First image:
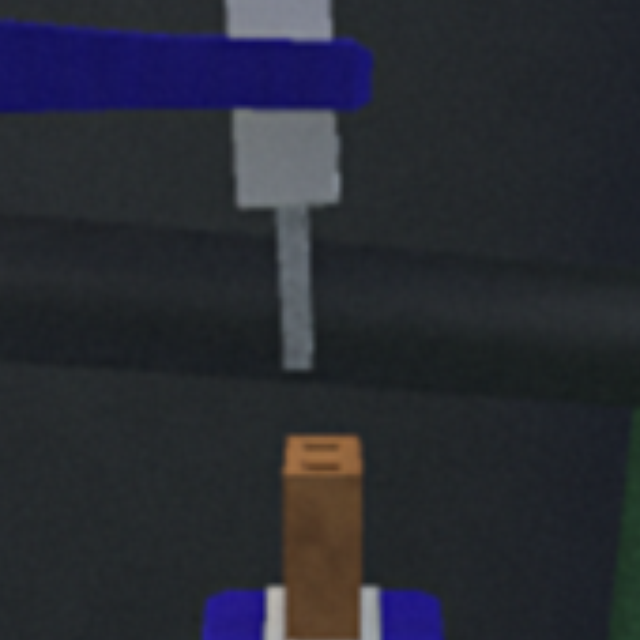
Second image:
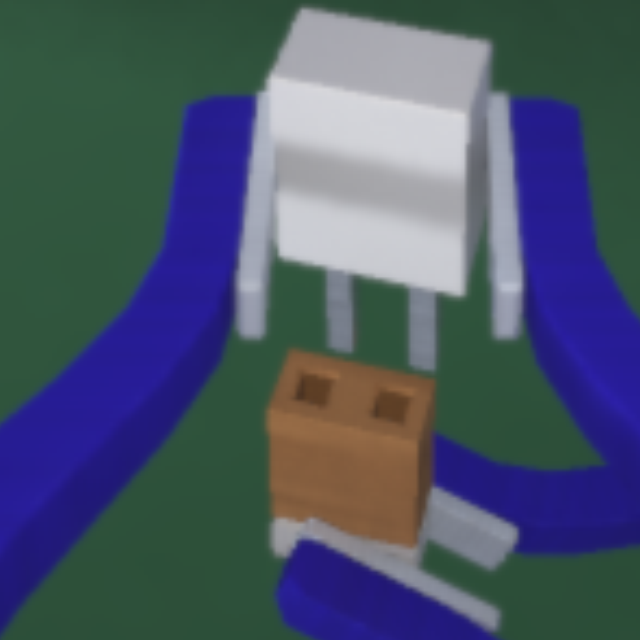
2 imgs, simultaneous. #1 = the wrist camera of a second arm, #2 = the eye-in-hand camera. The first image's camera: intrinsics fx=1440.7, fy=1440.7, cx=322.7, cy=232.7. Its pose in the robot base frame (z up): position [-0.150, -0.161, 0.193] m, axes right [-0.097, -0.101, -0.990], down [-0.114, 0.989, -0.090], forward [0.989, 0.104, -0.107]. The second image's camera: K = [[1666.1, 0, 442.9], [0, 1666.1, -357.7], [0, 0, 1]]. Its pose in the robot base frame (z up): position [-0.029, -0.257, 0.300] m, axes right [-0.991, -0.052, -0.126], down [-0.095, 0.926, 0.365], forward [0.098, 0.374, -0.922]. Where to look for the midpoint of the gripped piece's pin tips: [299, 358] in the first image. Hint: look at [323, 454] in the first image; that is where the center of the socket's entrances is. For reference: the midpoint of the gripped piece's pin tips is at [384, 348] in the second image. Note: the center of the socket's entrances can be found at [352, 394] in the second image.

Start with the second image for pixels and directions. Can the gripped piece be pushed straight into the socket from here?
Not yet. Swing the gripped piece's rear end 3° further from the camera, pivoting on its tip. Move the gripped piece 3.1 mm to the left and 3.2 mm further from the camera. Then slide it straight in.
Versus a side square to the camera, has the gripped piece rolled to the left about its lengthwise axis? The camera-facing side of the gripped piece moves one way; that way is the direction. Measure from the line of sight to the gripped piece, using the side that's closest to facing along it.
Yes
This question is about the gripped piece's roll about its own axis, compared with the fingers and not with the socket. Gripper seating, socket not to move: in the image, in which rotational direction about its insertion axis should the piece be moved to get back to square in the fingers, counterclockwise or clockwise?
Counterclockwise
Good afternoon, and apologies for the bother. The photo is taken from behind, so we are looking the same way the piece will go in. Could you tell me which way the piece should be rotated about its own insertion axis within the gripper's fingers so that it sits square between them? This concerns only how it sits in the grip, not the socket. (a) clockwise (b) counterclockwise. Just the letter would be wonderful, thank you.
b
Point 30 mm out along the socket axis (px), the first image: [323, 153]
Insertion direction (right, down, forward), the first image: [0.00, 1.00, 0.10]
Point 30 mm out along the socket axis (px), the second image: [351, 172]
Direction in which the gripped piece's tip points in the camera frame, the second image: [-0.01, 0.86, 0.51]
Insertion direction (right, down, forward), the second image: [-0.02, 0.89, 0.46]
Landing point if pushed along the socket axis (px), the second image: [383, 421]
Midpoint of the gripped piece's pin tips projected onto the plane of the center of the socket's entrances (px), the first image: [299, 463]
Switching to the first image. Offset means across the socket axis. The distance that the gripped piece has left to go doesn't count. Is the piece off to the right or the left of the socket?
It's off to the left.
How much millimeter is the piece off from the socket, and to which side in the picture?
2.3 mm to the left
